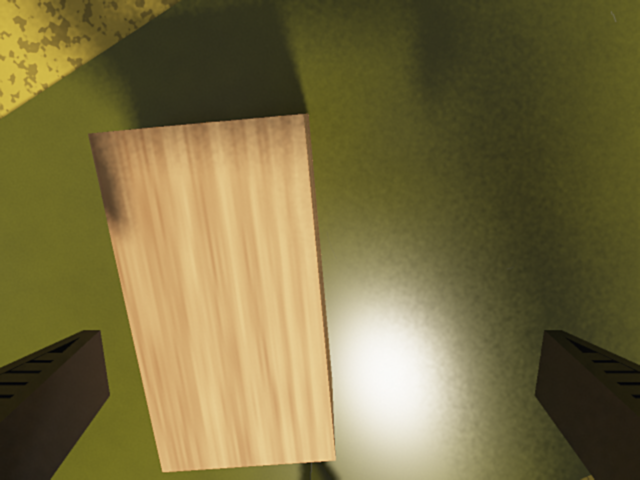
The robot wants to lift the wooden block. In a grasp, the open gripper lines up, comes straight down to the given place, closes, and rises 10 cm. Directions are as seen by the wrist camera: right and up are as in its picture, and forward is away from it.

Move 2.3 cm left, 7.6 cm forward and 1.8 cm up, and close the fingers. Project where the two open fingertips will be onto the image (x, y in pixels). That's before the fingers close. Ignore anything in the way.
[138, 263] and [384, 262]

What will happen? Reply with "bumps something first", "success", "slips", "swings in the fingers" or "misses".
success

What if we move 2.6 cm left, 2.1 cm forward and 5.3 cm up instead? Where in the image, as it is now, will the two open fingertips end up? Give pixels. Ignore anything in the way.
[44, 143] and [403, 142]
